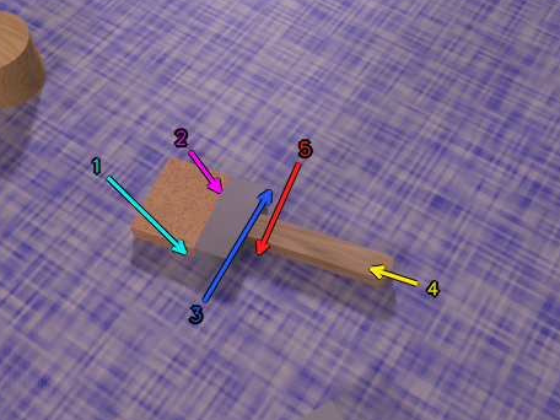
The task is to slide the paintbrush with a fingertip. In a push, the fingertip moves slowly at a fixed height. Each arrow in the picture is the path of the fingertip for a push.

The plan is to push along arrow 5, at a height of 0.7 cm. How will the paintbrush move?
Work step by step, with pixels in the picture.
The push goes from [298, 164] to [259, 252].
In the picture, it goes mostly down.
The center of mass is at [240, 224].
The push's line passes right of the center of mass.
Pushing down, right of the center of mass, turns it clockwise.
Answer: It slides, and turns clockwise by about 25° (seen from above).
